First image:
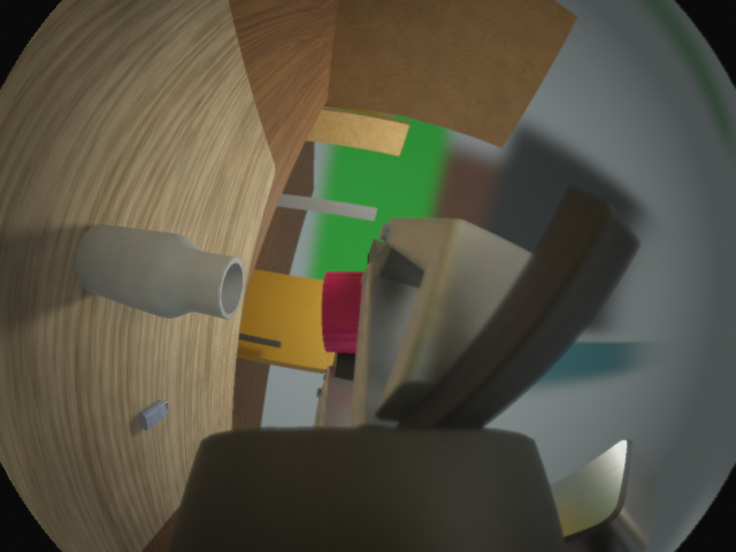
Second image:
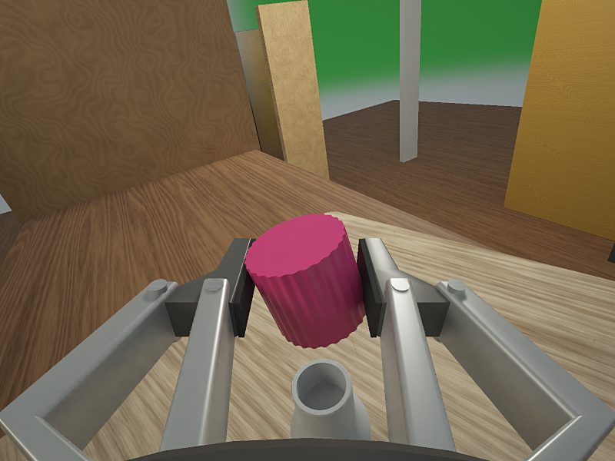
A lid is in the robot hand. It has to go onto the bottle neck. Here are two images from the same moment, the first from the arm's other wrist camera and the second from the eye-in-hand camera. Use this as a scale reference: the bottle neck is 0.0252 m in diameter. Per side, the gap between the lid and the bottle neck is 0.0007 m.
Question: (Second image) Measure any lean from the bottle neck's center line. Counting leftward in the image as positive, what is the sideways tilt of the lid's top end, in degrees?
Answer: 10°
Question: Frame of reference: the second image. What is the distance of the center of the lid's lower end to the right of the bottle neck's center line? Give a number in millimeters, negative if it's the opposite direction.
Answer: +5.9
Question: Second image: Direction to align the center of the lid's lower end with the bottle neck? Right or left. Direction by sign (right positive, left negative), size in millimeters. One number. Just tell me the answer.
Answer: -5.9
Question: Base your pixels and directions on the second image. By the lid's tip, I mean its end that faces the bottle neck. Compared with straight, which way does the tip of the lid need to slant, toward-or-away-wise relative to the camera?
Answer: Away from the camera
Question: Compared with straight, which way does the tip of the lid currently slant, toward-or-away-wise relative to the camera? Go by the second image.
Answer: Toward the camera
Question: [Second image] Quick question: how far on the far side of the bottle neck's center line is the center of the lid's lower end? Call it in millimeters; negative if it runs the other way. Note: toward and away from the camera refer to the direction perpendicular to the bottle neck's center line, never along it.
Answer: +1.9
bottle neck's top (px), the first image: (232, 288)
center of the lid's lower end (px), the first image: (327, 311)
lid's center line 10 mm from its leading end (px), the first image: (352, 312)
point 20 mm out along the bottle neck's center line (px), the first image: (279, 297)
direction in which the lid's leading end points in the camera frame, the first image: [-1.00, 0.00, -0.03]
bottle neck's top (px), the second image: (321, 384)
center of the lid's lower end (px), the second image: (322, 309)
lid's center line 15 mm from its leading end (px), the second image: (308, 277)
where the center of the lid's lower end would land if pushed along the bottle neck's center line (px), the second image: (334, 377)
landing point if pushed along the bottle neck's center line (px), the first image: (236, 296)
